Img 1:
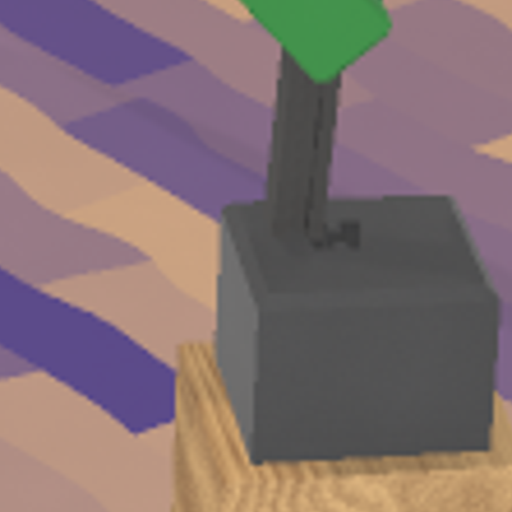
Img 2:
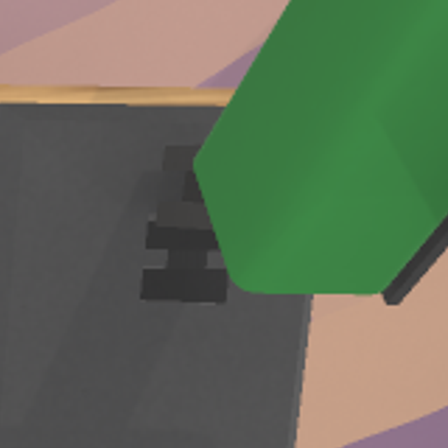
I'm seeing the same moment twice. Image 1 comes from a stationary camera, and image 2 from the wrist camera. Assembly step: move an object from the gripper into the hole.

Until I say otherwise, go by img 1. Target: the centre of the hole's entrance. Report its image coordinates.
(337, 235)
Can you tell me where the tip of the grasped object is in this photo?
(292, 227)
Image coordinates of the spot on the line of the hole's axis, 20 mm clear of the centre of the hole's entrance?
(343, 108)
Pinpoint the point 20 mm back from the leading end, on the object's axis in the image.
(307, 99)
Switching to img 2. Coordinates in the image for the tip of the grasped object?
(198, 186)
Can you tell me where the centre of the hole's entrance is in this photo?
(187, 259)
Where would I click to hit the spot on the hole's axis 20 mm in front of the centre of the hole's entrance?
(307, 256)
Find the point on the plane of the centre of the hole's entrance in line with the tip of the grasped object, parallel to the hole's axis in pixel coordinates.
(188, 188)
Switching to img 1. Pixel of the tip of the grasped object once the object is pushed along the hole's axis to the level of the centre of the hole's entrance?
(291, 239)
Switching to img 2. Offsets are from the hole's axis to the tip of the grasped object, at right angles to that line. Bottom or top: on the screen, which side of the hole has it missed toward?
top
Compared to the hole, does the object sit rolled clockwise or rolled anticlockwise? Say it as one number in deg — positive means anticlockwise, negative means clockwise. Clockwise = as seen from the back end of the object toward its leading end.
0.0
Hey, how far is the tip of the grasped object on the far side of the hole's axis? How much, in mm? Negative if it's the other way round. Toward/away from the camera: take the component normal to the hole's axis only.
0
